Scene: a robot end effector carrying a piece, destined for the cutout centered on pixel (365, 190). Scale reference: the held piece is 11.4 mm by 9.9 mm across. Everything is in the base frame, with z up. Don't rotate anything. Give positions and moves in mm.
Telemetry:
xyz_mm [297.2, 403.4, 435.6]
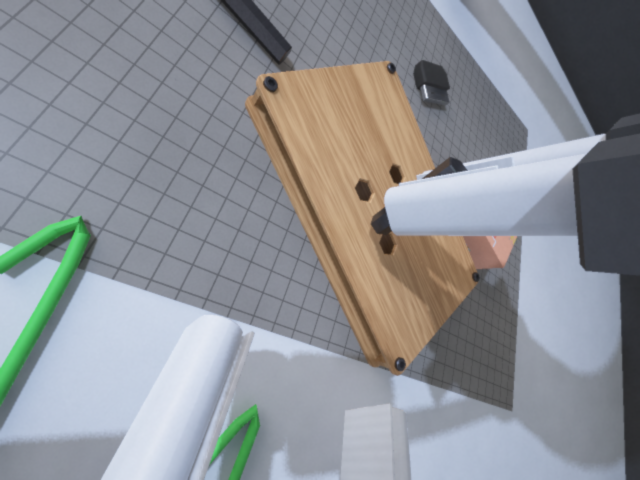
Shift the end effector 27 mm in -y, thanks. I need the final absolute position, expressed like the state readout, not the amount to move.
[297.2, 376.4, 435.6]

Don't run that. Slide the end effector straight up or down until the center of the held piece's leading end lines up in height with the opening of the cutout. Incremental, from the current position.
[0.0, 0.0, -8.1]
